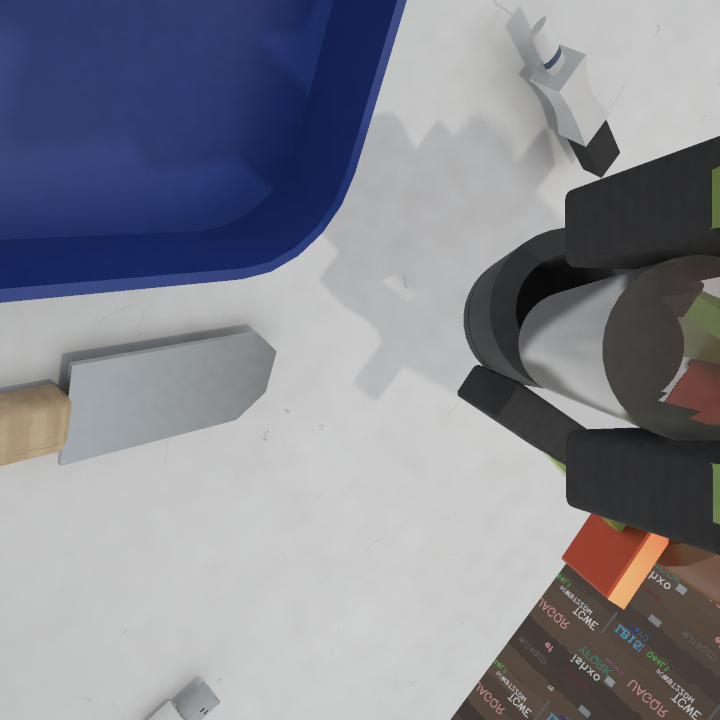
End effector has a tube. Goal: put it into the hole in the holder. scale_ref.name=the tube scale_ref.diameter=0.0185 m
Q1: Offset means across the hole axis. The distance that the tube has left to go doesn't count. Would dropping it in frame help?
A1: No

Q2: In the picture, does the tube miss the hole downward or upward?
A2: It misses downward in the picture.

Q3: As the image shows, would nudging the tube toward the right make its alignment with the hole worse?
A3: No

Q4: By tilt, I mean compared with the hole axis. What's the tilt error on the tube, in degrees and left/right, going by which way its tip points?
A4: 4° right
